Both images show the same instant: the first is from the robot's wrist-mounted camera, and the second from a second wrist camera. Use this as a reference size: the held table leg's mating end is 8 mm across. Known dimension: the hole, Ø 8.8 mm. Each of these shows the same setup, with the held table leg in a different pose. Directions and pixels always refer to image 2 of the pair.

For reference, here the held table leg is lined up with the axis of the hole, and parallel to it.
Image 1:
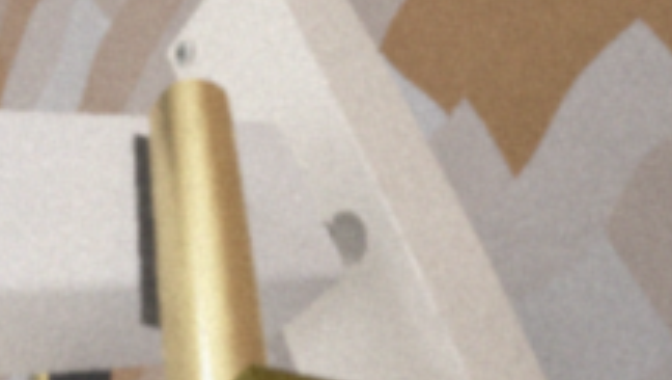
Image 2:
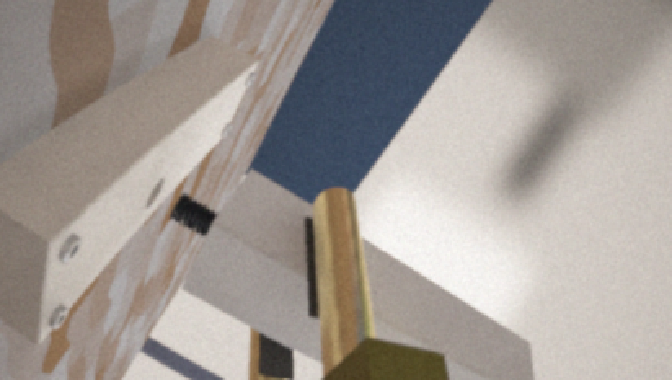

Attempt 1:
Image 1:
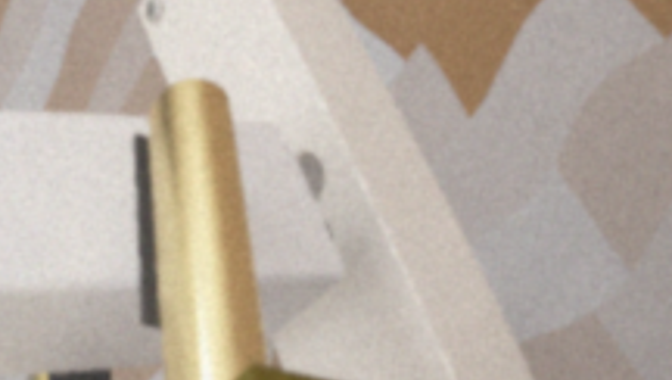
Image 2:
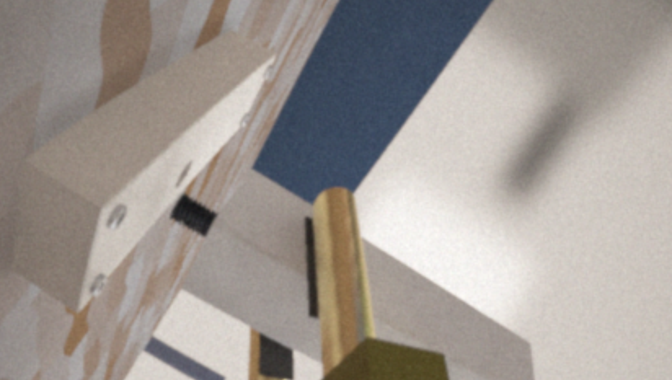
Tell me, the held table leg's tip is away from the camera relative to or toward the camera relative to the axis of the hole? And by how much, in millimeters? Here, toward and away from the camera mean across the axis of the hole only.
Toward, 9.0 mm
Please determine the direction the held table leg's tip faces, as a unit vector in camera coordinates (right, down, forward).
[-0.87, -0.50, -0.05]
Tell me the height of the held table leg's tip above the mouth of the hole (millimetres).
4.1 mm

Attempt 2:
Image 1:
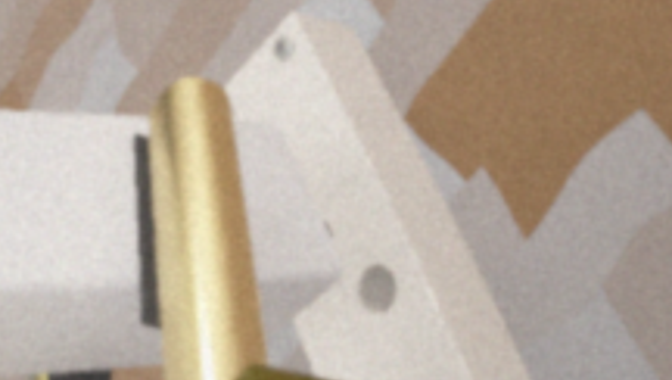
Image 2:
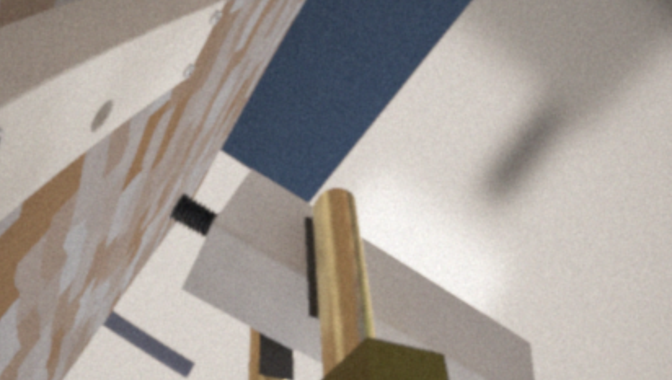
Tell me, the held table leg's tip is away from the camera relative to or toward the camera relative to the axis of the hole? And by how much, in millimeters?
Away, 9.3 mm
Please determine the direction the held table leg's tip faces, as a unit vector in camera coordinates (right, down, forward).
[-0.87, -0.50, -0.05]
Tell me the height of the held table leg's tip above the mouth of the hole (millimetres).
26.6 mm

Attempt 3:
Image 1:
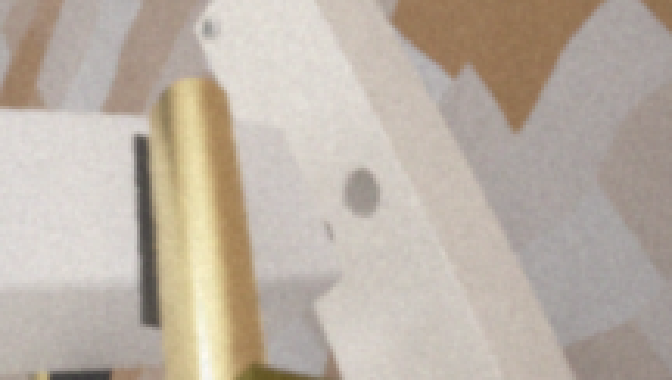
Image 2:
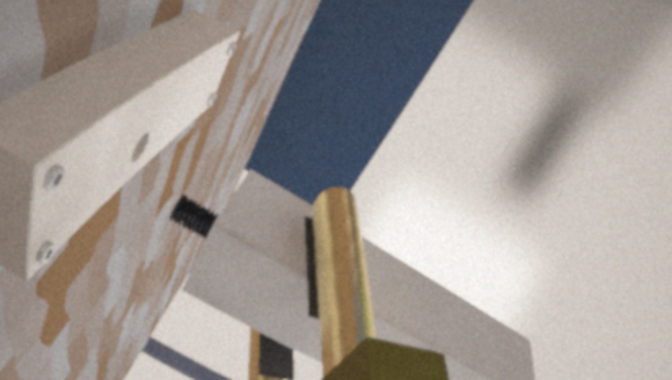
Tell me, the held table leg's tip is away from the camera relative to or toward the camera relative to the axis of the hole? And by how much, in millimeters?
Toward, 6.8 mm
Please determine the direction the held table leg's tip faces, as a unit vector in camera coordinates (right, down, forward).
[-0.87, -0.49, -0.06]
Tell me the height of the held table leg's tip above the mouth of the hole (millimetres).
17.8 mm

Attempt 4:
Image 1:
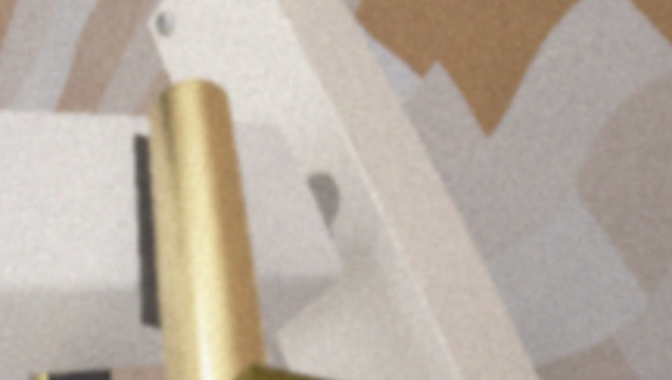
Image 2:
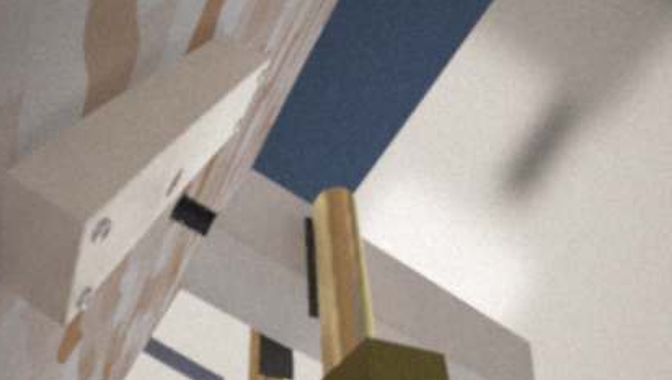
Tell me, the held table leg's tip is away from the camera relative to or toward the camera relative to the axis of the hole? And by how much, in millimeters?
Toward, 5.9 mm
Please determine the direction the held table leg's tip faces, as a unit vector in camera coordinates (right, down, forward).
[-0.87, -0.50, -0.05]
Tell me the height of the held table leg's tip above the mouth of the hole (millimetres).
4.5 mm
